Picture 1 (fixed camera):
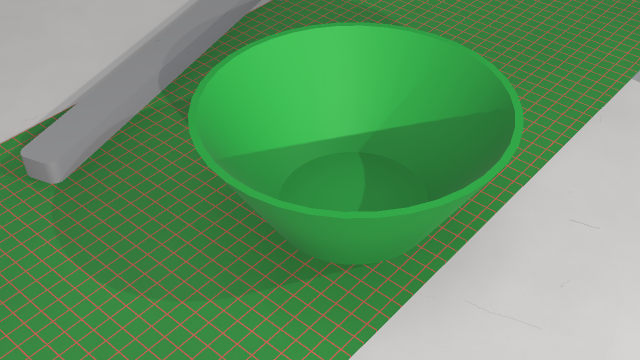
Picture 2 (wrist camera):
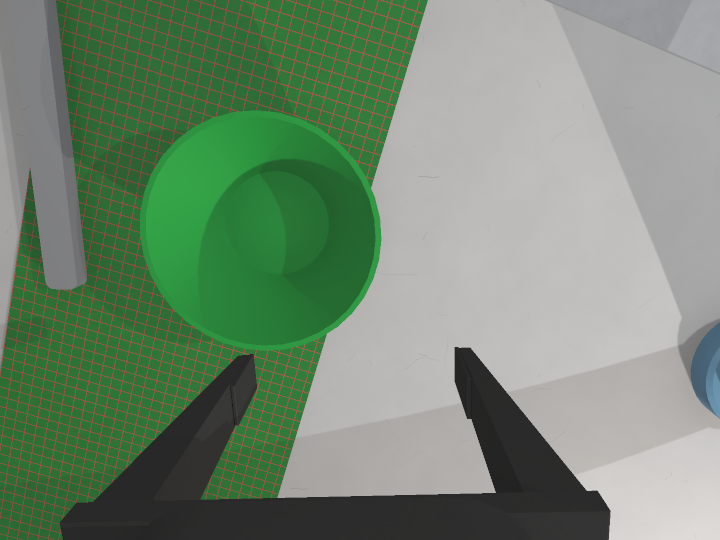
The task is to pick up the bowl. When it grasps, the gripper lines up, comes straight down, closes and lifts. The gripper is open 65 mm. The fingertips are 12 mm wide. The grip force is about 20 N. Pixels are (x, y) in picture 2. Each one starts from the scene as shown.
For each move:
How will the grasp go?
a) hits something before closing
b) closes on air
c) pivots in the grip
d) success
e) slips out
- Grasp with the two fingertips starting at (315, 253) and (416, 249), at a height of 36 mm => c
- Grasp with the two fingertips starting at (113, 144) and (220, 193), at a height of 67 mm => b
